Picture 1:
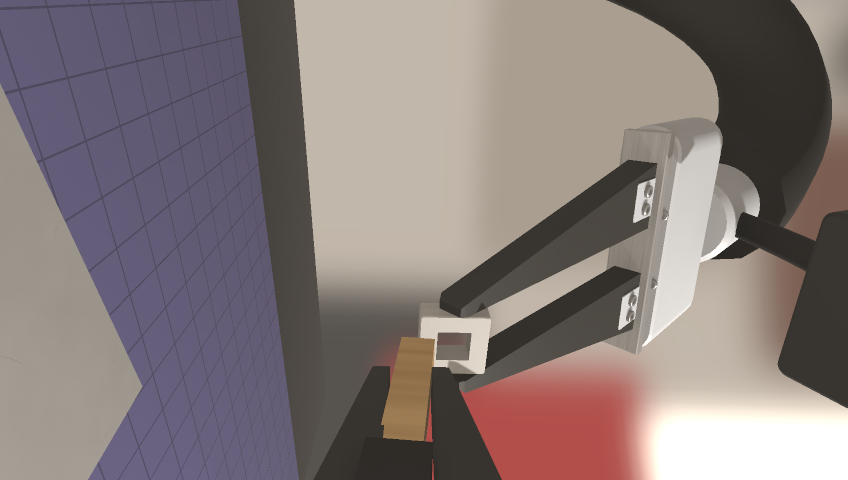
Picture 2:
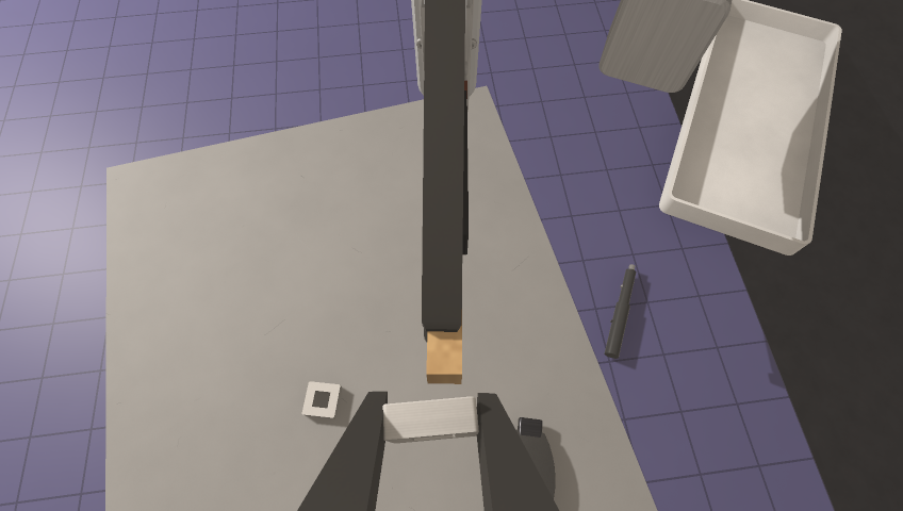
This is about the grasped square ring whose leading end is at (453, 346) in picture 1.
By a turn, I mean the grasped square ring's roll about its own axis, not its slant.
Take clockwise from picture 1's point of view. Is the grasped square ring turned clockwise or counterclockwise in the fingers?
clockwise

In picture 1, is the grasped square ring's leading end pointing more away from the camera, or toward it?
toward
